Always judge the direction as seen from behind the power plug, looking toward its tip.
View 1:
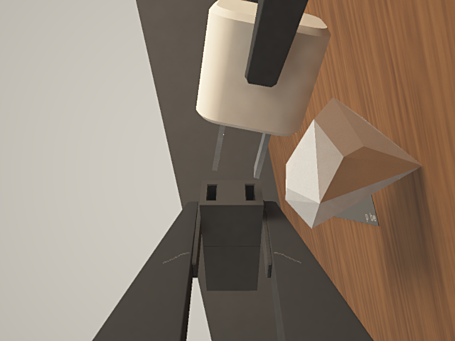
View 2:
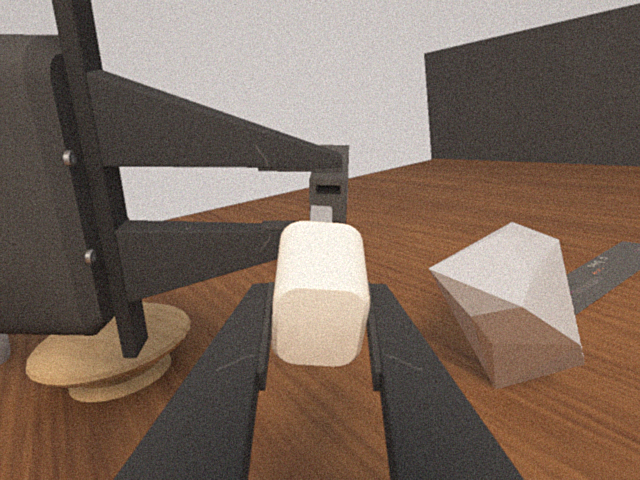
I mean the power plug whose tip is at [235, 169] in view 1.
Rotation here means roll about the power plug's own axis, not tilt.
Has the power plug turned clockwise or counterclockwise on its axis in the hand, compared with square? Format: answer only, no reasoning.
Clockwise
